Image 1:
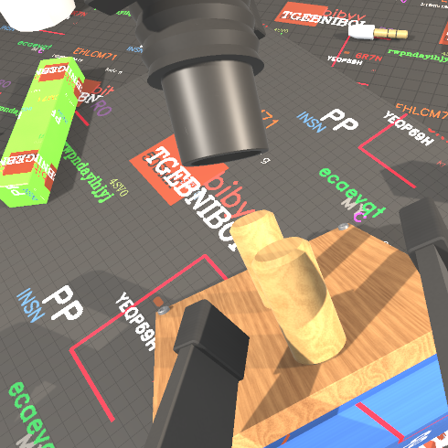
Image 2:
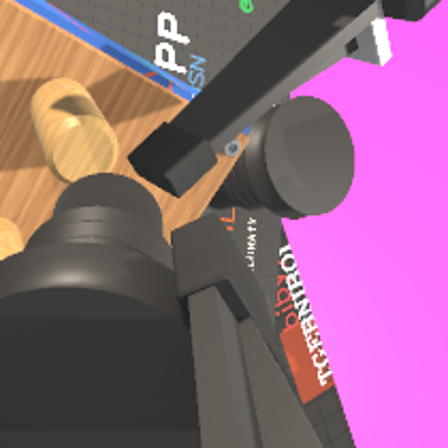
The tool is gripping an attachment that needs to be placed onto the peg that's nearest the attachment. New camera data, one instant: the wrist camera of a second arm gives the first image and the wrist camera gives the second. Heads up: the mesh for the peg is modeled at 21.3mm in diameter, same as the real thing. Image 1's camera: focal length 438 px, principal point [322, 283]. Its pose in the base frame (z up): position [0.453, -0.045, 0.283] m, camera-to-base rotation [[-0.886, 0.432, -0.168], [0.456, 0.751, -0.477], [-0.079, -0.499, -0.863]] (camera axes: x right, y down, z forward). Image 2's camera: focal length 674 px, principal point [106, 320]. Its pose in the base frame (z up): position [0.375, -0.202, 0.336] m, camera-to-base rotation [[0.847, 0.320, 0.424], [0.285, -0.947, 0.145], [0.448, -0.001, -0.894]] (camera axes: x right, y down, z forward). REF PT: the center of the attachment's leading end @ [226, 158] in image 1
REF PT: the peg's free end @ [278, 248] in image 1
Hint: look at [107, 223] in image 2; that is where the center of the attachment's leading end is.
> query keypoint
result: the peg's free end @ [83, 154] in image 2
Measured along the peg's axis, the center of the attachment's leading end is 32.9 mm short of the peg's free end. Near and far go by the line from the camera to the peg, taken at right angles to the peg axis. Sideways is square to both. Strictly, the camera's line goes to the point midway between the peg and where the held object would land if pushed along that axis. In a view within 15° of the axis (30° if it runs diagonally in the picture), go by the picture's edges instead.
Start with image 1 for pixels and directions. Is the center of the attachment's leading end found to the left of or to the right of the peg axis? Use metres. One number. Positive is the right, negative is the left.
-0.0038

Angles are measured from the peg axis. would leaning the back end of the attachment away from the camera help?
no

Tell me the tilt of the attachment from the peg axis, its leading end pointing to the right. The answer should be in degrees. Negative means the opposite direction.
-11

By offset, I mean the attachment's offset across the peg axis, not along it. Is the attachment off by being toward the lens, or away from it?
Away from the lens, 4.8 mm.

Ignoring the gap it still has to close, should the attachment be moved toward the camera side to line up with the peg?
Yes
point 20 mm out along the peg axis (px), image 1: [255, 194]
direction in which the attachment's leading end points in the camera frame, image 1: [0.19, 0.96, 0.21]
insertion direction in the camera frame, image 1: [0.33, 0.84, 0.43]
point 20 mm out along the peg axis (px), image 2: [96, 181]
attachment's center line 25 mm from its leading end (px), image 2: [98, 278]
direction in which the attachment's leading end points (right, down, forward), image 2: [0.08, -0.60, 0.80]
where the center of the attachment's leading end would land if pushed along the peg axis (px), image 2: [84, 174]
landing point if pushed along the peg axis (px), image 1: [266, 249]
